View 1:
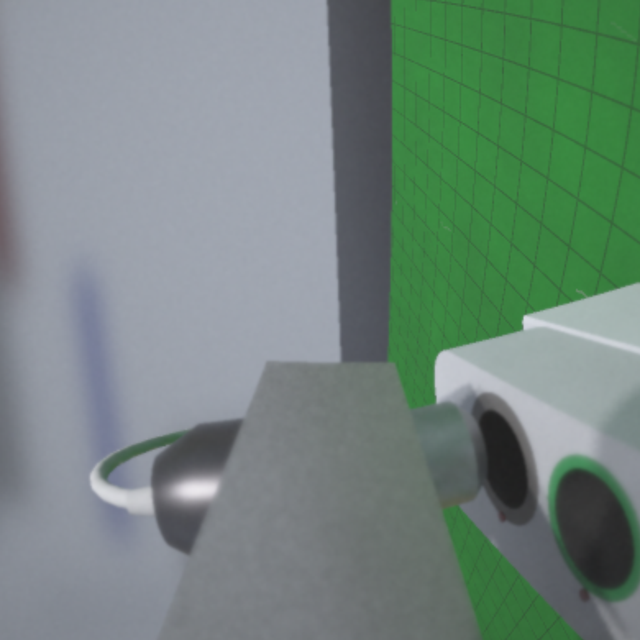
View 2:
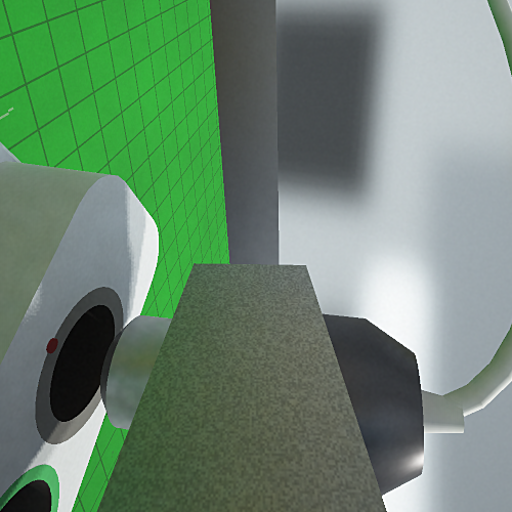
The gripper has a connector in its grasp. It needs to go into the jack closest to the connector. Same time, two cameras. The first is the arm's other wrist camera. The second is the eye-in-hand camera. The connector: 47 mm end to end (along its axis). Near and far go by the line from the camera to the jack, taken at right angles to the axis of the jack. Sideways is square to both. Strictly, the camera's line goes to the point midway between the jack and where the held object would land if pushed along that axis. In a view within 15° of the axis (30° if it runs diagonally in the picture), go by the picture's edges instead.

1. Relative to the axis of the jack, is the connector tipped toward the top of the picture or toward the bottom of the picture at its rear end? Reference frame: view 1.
Up
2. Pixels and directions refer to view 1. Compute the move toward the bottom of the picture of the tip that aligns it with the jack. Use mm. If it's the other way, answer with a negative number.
3.3
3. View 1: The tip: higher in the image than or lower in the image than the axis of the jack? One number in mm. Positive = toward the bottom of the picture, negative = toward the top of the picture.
-3.3
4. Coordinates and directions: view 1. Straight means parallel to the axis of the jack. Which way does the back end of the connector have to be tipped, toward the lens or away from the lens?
Toward the lens
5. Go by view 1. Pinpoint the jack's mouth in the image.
(501, 459)
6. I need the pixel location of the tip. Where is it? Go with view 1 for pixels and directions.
(473, 447)
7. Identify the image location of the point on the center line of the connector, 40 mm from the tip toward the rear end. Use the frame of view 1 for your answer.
(214, 496)
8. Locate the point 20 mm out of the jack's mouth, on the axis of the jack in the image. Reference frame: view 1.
(380, 494)
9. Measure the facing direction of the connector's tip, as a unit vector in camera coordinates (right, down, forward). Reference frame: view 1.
[0.98, -0.15, 0.11]
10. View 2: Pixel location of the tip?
(118, 366)
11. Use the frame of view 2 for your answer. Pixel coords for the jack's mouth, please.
(85, 360)
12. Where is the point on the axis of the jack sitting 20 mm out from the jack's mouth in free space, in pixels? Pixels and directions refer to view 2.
(199, 389)
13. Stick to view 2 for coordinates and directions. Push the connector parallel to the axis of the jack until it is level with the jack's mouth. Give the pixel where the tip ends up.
(96, 360)
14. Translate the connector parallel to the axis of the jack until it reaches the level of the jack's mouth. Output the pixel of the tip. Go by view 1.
(498, 439)
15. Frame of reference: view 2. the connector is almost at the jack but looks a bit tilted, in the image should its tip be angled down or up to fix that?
its tip should be angled up.
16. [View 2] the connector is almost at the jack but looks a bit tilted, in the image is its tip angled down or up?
its tip is angled down.
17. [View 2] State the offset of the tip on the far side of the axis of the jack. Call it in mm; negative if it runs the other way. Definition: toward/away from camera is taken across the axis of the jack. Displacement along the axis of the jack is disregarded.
3.6
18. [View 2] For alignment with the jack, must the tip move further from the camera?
No
